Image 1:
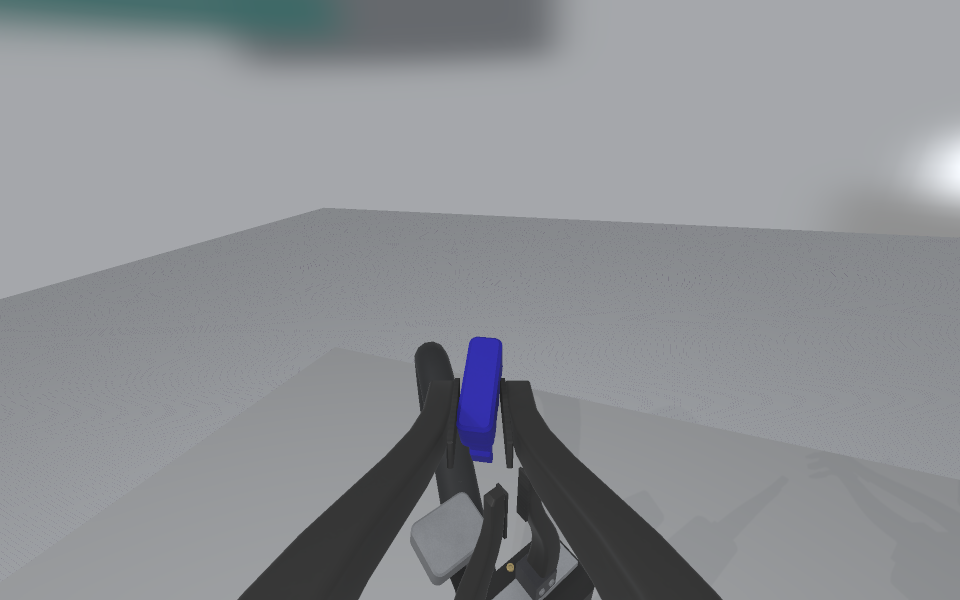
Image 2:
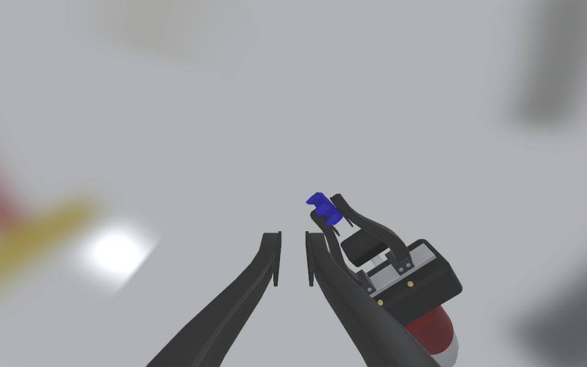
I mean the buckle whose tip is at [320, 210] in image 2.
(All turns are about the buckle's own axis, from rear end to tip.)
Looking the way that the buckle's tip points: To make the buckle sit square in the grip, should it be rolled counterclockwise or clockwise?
Counterclockwise
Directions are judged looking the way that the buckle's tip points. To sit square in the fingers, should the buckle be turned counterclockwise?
Yes
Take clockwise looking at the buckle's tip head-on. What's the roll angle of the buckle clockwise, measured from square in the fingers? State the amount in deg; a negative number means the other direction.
-8
